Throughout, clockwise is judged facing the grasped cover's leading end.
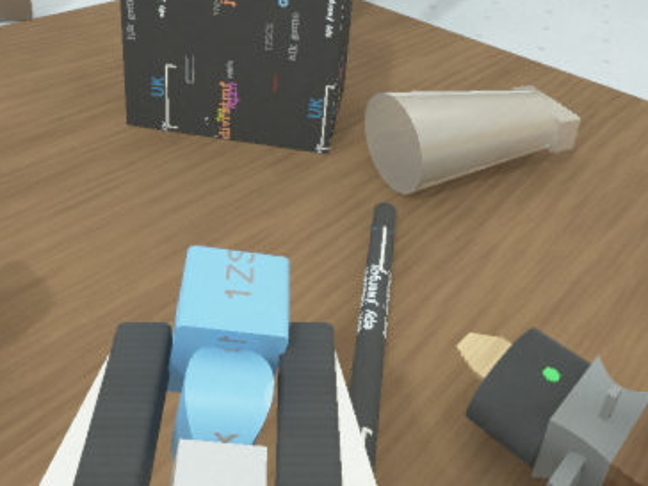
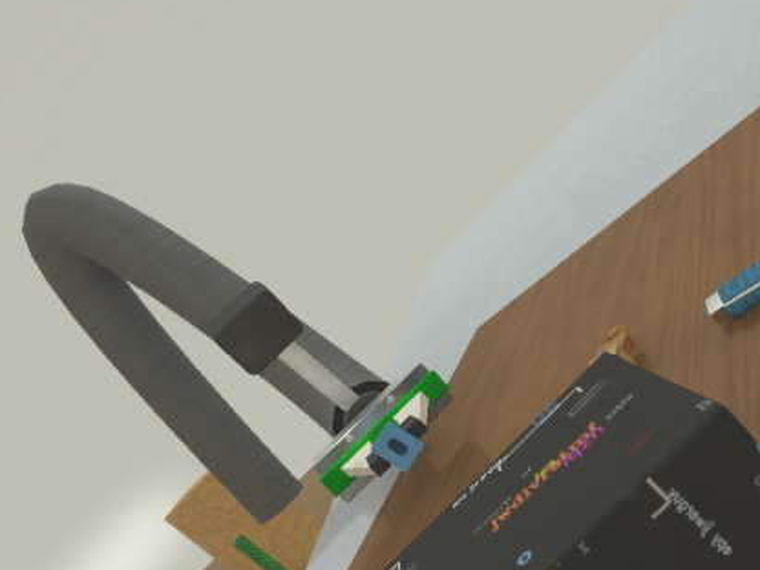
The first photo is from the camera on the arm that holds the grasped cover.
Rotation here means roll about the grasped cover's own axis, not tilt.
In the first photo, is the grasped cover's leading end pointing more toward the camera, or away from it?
Away

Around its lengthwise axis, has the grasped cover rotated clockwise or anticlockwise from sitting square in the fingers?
Anticlockwise
